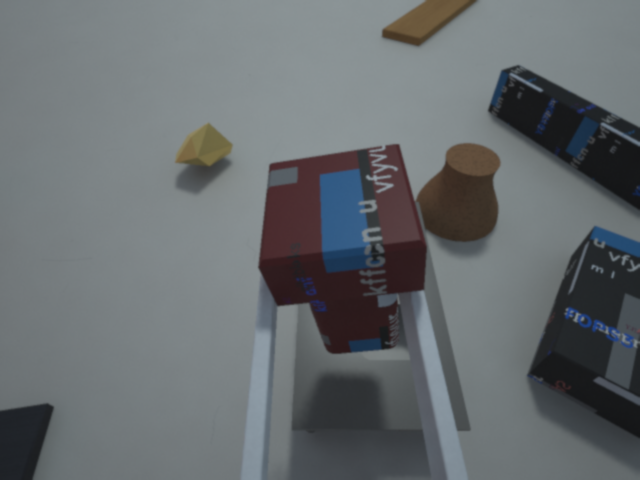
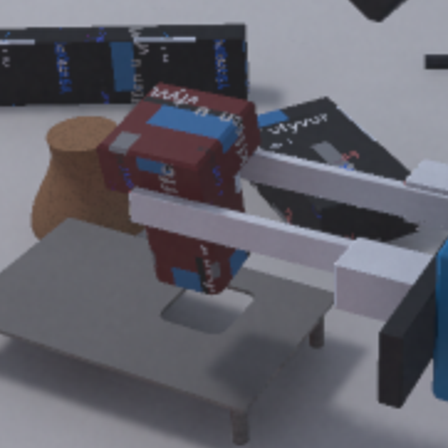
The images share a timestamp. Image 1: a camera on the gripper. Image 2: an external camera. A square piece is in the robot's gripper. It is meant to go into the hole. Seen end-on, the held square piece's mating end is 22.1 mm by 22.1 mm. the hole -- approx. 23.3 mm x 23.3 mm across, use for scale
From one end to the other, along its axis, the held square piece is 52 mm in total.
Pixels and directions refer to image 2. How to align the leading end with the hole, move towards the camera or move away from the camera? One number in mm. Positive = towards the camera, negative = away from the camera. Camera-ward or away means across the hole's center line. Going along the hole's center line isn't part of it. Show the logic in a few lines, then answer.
Image 2: leading end at (204, 262), hole at (207, 305)
Image 1: leading end at (358, 317), hole at (389, 330)
Let g be the gap along the axis, d the offset away from image 2's camera, and s the offset to the right in image 2
s ≈ 0.2 mm
In image 2 it looks 12.3 mm out along the axis: 0.79 g + 0.61 d = 12.3
In image 1 it looks -10.0 mm across the axis (right is positive): 0.59 d + 0.81 s = -10.0
Solving: g = 28.9 mm, d = -17.2 mm
Answer: -17.2
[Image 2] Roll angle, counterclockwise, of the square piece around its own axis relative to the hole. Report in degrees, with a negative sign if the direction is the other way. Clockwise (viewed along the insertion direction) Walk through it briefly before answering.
Across its leading end, its midline runs from (172, 254) to (238, 271)
Matched to the hole, that would run from (172, 253) to (237, 272)
So it's rolled about 2° counterclockwise
Answer: 2
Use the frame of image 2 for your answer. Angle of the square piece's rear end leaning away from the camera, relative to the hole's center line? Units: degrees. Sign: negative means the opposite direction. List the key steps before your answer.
Leading end at (204, 262)
50 mm back along its center line: (177, 126)
If it were straight, that would be at (192, 113)
The difference has a component of 10.1 px towards the camera
At about 1.79 px/mm, that's 10.1 / 1.79 = 5.6 mm
Its rear end leans asin(5.6 / 50) = 6° that way, so its leading end points away from the camera
Answer: -6
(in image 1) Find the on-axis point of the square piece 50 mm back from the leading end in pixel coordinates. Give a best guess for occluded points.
(336, 201)
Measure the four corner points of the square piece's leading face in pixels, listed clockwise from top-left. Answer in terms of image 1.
(322, 291), (389, 284), (400, 348), (324, 355)
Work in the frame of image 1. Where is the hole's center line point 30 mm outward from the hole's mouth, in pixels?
(400, 287)
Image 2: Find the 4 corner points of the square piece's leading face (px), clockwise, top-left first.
(191, 230), (256, 246), (219, 297), (151, 279)
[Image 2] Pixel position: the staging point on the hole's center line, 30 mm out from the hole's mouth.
(201, 225)
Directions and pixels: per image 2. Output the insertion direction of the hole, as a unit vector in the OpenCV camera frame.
[-0.02, 0.90, 0.44]
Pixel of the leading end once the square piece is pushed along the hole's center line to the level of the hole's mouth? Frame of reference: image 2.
(211, 340)
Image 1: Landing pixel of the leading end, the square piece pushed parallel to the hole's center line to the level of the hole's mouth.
(355, 356)
